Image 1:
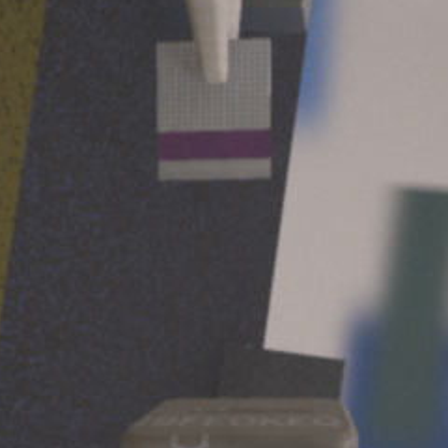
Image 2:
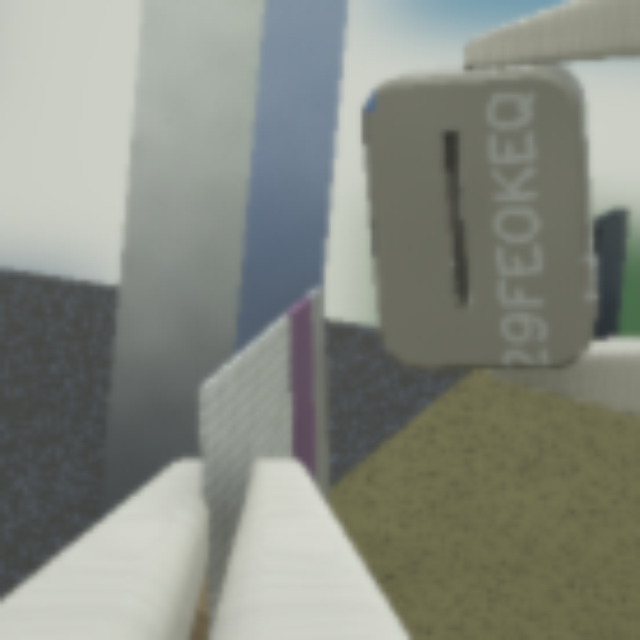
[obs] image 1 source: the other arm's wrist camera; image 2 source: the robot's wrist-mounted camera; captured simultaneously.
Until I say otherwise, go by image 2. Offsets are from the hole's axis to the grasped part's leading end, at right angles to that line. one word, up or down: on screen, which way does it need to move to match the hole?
up

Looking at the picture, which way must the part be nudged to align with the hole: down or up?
Up

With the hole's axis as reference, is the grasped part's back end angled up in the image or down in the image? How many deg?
down, 0.3°

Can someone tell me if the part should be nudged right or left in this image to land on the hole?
It should be nudged right.

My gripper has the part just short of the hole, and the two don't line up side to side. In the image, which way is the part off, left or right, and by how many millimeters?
Left, 5.8 mm

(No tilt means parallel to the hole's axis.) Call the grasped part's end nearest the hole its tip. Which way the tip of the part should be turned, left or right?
It should be turned to the left.

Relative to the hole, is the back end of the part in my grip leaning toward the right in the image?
No

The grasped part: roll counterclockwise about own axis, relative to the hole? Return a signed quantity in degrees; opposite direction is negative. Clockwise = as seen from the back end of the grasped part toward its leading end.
-3.7
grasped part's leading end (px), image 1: (214, 179)
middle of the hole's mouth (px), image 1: (251, 410)
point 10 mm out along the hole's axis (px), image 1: (250, 362)
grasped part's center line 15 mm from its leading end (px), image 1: (213, 107)
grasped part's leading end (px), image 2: (323, 404)
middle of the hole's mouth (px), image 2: (456, 222)
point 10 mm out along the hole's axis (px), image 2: (444, 237)
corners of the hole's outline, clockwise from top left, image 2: (443, 132), (455, 132), (468, 310), (456, 310)
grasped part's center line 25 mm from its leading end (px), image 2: (226, 521)
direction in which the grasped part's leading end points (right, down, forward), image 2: [0.26, -0.13, 0.96]
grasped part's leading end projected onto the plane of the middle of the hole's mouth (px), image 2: (415, 279)
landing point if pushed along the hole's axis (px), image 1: (217, 403)
